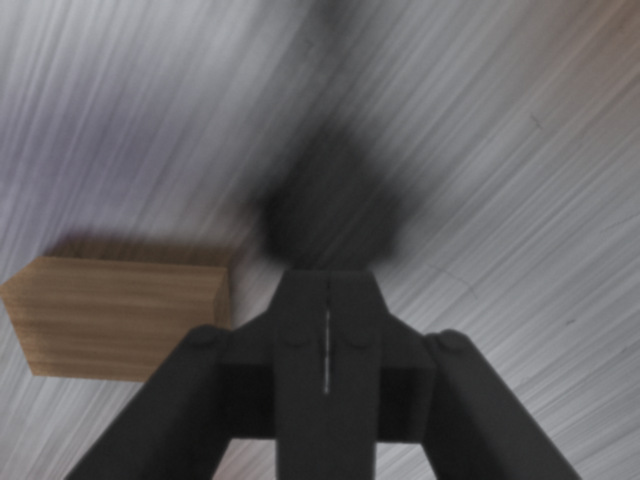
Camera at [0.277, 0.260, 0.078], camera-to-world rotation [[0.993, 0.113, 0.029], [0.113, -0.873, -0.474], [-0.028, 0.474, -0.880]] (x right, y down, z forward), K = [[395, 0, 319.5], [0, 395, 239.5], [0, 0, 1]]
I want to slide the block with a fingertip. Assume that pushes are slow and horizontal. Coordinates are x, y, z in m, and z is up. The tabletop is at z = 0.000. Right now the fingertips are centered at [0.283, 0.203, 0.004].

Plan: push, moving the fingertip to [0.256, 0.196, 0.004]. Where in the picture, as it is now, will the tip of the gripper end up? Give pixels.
[213, 317]

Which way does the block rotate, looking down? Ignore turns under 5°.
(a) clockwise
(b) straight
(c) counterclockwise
b

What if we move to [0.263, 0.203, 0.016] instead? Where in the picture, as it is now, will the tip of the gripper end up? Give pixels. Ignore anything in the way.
[227, 330]

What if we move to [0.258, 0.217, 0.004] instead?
[219, 242]

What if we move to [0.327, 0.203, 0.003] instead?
[510, 322]

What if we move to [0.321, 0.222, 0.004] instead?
[515, 252]
